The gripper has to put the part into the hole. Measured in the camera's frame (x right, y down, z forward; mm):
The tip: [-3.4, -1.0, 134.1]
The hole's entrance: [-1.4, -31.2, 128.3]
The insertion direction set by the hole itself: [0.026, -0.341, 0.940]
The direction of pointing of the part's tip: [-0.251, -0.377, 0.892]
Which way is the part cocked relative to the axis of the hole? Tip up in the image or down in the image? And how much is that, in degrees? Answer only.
up, 3 deg
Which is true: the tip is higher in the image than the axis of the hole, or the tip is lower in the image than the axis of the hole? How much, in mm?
lower, 30.3 mm
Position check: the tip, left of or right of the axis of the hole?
left
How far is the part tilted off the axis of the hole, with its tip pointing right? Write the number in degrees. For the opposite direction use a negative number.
-16
